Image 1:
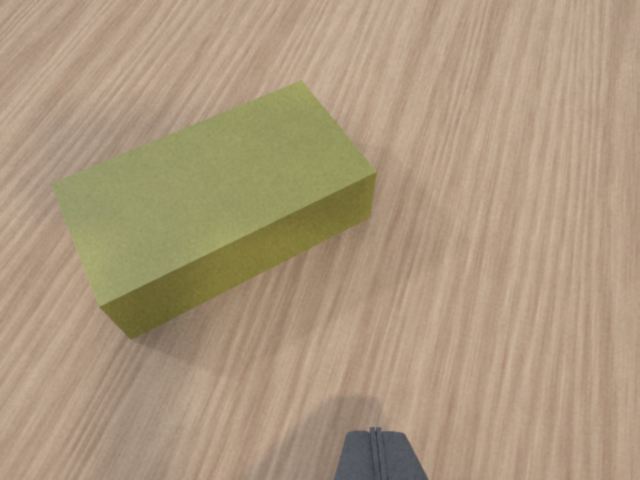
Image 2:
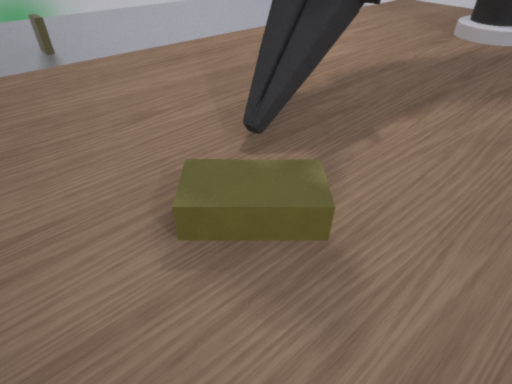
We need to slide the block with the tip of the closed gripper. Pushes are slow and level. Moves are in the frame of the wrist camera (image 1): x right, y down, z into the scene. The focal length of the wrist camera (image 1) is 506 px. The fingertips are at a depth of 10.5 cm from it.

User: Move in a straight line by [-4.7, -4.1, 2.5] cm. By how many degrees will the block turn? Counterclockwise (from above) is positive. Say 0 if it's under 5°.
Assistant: -20
